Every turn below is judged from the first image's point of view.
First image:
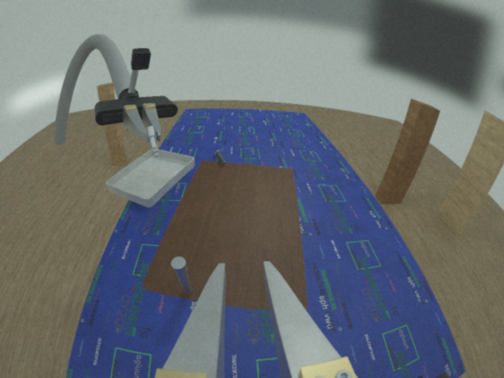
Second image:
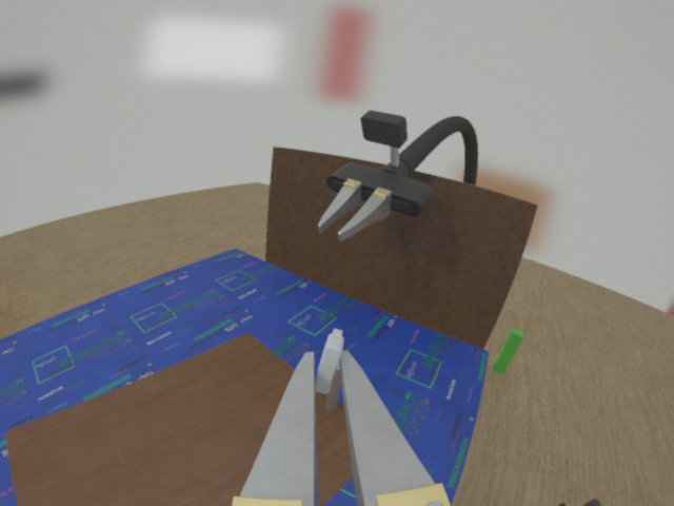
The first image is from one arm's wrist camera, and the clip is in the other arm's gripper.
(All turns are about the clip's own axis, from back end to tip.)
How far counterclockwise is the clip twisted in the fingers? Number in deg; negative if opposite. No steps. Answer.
18

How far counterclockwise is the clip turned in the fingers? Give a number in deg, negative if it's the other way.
18
